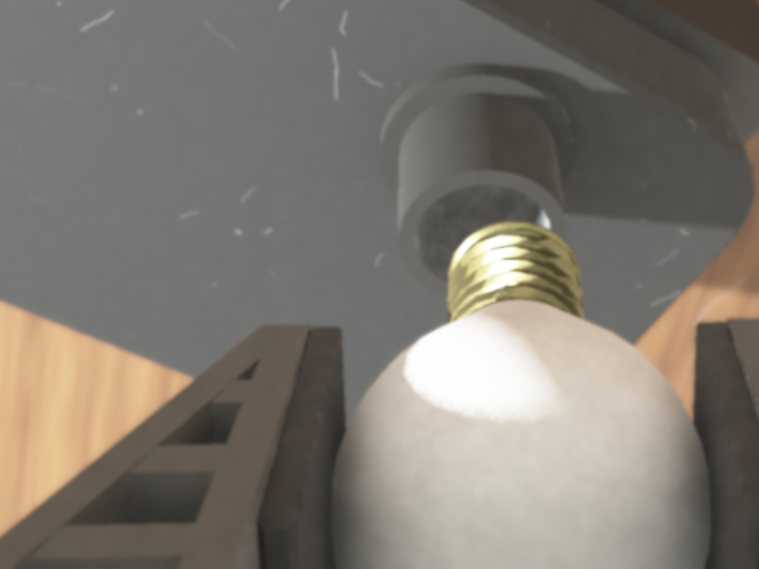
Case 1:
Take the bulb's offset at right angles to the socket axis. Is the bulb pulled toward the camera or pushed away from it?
pulled

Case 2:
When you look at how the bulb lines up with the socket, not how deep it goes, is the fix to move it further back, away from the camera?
Yes

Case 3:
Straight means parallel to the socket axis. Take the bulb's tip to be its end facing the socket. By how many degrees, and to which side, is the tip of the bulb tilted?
2° to the right

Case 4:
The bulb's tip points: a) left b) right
b

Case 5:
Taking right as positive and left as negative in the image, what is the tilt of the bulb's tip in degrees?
2°

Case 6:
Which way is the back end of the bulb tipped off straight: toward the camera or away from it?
The back end is tipped toward the camera.

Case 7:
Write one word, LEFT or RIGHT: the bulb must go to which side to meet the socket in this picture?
LEFT

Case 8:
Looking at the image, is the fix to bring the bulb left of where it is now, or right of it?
The fix is to bring it left.

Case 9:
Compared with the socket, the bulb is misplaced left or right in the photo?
Right
